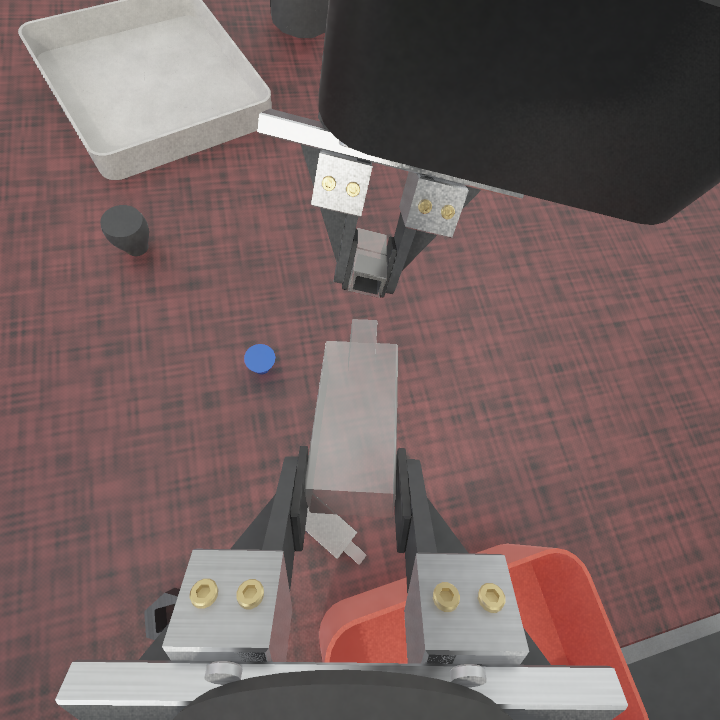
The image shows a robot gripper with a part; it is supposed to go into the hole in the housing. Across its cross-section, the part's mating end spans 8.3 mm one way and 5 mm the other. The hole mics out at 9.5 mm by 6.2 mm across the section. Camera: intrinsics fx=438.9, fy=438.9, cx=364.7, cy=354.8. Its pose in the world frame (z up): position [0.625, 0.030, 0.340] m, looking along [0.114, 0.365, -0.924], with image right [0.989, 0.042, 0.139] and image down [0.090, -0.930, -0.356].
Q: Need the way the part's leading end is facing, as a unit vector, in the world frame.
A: [0.06, 0.95, -0.29]
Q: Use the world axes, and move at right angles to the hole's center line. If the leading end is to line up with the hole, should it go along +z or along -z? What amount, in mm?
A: +z, 2 mm
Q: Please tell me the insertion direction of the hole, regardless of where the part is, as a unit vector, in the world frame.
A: [0.05, 0.91, -0.42]
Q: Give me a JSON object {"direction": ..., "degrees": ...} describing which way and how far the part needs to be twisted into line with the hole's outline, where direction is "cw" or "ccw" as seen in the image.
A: {"direction": "cw", "degrees": 13.9}
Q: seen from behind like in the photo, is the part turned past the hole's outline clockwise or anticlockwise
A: anticlockwise
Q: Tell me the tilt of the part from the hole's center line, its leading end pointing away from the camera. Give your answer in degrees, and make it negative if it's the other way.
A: -7.7
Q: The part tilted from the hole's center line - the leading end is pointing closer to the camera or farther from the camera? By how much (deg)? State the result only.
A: Closer, 7.7°
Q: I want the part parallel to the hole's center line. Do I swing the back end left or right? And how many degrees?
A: Right, 1.5°
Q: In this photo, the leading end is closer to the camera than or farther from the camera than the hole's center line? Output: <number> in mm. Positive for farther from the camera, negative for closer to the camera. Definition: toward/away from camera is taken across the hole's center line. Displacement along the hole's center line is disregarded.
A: 2
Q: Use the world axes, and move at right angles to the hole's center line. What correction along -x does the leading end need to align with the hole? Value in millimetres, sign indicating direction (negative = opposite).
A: 0
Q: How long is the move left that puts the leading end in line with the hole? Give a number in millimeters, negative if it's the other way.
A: 0
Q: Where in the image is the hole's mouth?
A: [367, 285]
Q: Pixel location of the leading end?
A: [364, 324]
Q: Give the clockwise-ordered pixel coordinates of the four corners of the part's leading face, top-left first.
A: [352, 319], [376, 320], [376, 329], [353, 328]
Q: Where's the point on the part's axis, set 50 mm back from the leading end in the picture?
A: [353, 463]
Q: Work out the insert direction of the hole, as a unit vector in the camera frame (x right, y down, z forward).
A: [0.03, -0.69, 0.72]
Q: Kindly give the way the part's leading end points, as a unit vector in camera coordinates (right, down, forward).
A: [0.06, -0.78, 0.62]
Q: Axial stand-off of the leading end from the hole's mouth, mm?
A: 20 mm
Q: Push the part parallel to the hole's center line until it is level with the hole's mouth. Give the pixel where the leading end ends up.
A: [366, 289]
